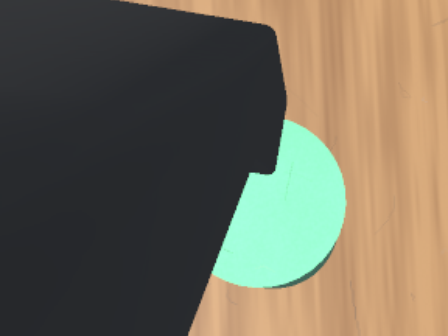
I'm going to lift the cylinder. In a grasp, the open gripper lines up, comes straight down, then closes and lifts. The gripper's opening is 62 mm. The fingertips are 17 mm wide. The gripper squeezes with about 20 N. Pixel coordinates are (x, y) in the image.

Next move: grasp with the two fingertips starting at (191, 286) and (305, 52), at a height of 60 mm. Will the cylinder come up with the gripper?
Yes.
